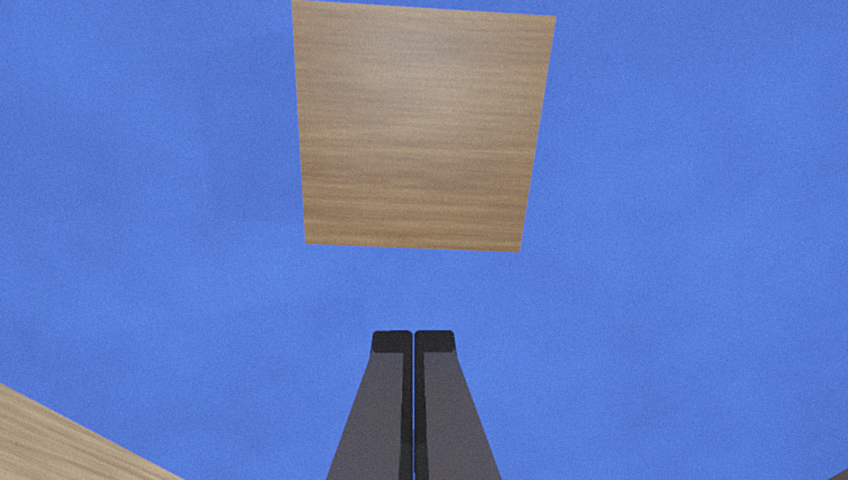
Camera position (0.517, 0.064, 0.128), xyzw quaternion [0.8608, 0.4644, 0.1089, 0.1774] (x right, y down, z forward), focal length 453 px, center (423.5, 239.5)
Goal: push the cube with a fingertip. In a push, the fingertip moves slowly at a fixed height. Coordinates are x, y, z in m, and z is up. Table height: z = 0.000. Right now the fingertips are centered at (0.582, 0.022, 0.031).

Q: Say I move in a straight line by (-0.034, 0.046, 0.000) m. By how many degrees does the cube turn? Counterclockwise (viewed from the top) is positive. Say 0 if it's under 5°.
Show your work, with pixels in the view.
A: The push goes from (413, 356) to (501, 156).
In the view, it goes mostly up.
The center of mass is at (417, 121). Projected to the push's height, it's at (418, 128).
The push's line passes right of the center of mass.
Pushing up, right of the center of mass, turns it counterclockwise.
Answer: 26

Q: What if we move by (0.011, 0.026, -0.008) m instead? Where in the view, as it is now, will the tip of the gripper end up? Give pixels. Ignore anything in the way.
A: (514, 322)

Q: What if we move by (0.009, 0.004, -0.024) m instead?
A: (438, 322)

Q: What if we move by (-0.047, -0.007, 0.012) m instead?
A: (260, 260)
